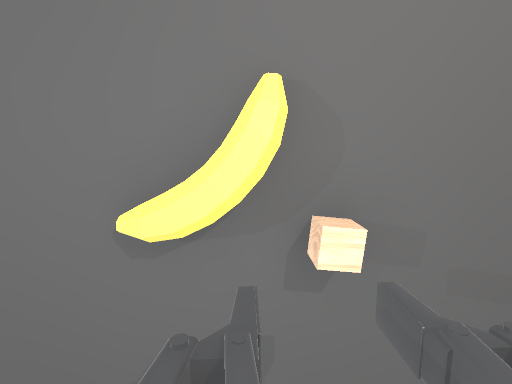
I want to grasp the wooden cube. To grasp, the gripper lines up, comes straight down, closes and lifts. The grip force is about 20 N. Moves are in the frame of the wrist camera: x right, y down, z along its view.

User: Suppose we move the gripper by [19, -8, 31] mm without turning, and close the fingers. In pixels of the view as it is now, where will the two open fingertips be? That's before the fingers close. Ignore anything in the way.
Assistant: [295, 264] and [387, 262]

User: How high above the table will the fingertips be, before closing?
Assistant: 32 mm

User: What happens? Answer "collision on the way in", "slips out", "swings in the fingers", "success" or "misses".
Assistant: misses

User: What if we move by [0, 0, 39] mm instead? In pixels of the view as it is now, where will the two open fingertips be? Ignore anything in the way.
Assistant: [256, 274] and [343, 272]

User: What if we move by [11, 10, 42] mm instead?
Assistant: [277, 292] and [362, 289]

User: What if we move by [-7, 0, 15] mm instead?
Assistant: [240, 291] and [344, 288]
